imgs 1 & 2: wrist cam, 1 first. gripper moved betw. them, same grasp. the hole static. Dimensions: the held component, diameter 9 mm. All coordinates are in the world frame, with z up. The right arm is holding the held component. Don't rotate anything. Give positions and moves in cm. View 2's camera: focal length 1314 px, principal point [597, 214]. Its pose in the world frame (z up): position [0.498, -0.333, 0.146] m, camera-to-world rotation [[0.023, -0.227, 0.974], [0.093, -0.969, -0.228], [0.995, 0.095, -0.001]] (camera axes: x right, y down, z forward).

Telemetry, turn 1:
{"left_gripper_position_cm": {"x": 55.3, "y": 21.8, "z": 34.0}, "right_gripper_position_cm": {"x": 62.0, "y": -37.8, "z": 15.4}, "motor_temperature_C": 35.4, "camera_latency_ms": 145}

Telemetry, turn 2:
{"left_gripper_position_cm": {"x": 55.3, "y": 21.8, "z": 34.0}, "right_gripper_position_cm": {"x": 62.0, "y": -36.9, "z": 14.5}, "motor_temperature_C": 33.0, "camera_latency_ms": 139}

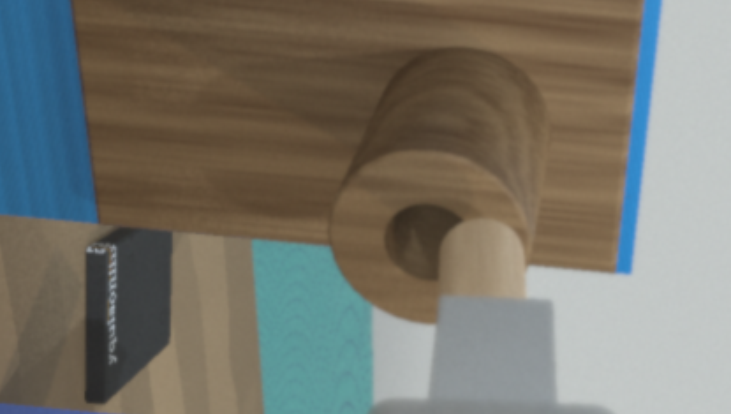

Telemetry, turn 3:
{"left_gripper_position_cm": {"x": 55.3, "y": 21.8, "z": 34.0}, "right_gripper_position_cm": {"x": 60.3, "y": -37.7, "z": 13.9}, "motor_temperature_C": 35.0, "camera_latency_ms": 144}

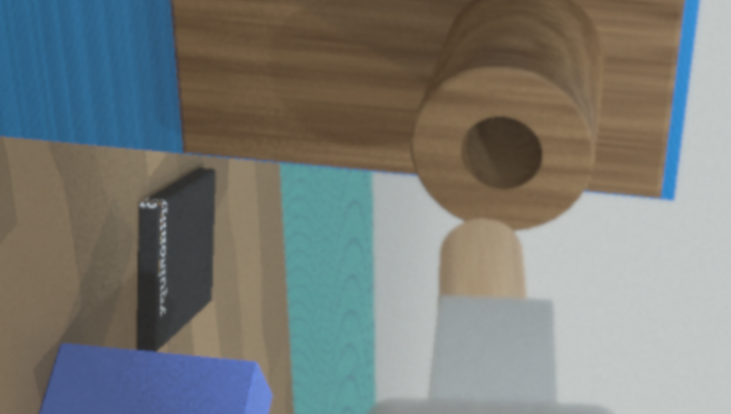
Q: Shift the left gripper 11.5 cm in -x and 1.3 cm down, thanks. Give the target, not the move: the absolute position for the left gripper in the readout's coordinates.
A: {"x": 43.8, "y": 21.8, "z": 32.7}
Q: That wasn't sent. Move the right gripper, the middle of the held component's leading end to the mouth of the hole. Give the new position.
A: {"x": 62.6, "y": -37.0, "z": 13.9}
